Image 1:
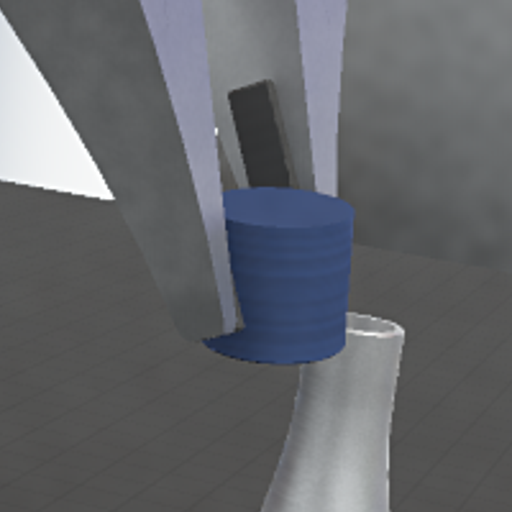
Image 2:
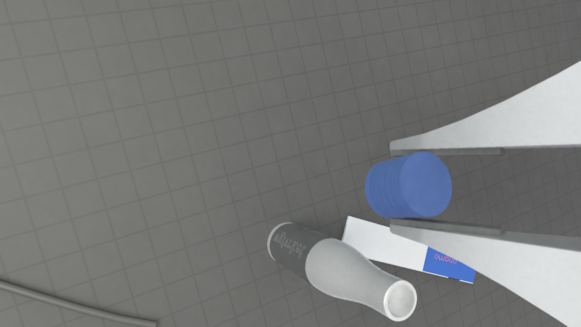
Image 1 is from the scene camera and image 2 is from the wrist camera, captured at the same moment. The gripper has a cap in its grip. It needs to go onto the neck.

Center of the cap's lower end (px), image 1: (271, 340)
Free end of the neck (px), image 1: (356, 322)
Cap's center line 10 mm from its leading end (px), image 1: (276, 256)
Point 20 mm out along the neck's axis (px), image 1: (380, 169)
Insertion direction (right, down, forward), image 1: [-0.12, 0.98, 0.18]
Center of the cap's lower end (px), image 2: (388, 189)
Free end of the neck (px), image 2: (401, 301)
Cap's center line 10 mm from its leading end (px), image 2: (411, 186)
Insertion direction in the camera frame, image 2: [-0.39, 0.00, 0.92]
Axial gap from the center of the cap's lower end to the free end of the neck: 2.8 mm
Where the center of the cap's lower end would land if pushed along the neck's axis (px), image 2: (382, 188)
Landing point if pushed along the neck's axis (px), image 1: (268, 364)

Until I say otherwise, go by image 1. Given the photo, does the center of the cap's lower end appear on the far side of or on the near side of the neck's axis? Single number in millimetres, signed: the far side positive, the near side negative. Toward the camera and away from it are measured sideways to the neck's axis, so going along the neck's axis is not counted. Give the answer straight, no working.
-33.5

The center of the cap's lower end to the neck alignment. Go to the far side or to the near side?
Far side

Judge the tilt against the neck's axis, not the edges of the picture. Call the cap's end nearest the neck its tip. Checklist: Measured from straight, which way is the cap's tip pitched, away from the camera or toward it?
The tip is pitched 7.7° away from the camera.

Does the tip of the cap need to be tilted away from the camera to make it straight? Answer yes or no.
no

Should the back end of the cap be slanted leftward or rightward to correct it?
It should be slanted rightward.
